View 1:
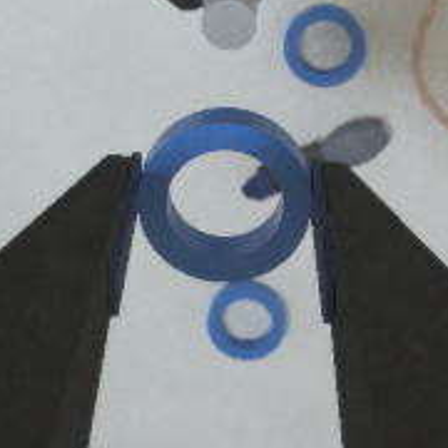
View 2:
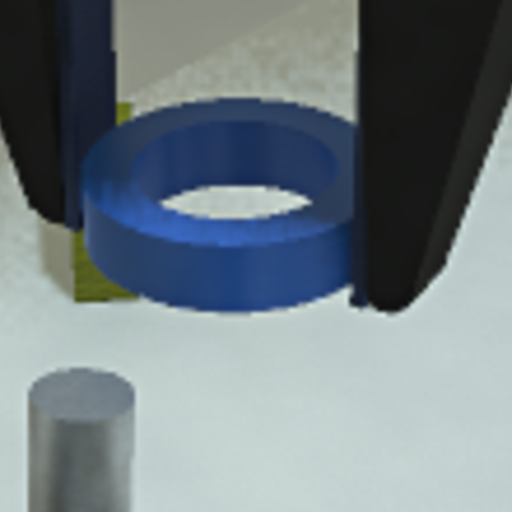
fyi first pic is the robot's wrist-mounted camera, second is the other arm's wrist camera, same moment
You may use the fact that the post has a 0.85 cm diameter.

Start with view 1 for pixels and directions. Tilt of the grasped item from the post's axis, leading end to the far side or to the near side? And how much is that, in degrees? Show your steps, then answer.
If it were straight, the grasped item would be seen about 32° from end-on
It's seen about 26° from end-on
Its tail end leans 32 - 26 = 6° to the near side, so its leading end points to the far side
Final answer: 6° to the far side
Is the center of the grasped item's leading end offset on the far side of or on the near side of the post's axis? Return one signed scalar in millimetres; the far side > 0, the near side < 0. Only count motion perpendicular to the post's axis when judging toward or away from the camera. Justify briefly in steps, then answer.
View 1: leading end at (225, 185), post at (229, 25)
View 2: leading end at (235, 234), post at (82, 394)
Let g be the gap along the axis, d the offset away from view 1's camera, and s the offset to the right in view 1
s ≈ 1.1 mm
In view 1 it looks 25.1 mm out along the axis: 0.42 g + 0.91 d - 0.01 s = 25.1
In view 2 it looks 14.3 mm out along the axis: 0.87 g + 0.41 d + 0.27 s = 14.3
Solving: g = 4.0 mm, d = 25.8 mm
Final answer: 25.8
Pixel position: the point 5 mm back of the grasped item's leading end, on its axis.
(224, 199)
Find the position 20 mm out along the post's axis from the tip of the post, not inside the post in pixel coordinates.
(224, 86)
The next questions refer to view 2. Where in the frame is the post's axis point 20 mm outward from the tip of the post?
(87, 161)
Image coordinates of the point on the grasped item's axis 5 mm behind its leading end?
(234, 184)
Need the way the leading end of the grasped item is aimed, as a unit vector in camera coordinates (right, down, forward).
[0.04, 0.86, 0.50]
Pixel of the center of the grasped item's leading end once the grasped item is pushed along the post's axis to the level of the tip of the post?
(233, 273)
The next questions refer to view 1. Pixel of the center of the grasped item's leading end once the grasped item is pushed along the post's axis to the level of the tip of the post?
(226, 172)
